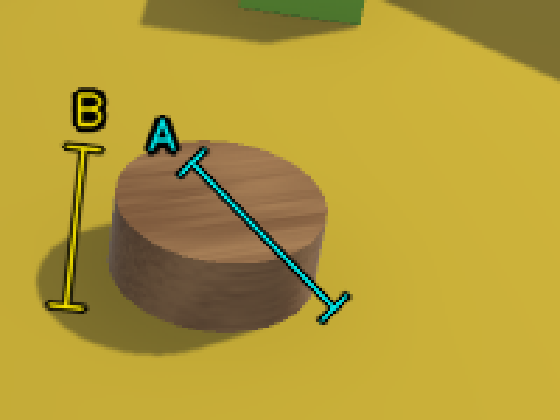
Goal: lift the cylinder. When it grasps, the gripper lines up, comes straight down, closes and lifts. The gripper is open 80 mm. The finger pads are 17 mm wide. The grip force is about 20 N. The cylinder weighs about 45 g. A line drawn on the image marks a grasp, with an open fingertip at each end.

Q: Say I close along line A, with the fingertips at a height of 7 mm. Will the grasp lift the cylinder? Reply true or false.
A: true
